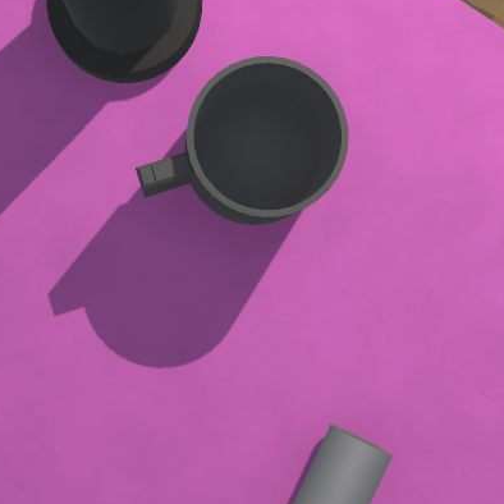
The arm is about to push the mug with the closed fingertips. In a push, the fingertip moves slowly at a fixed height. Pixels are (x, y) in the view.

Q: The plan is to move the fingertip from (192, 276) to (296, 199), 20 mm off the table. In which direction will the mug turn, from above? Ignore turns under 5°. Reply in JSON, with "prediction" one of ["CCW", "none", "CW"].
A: {"prediction": "CCW"}
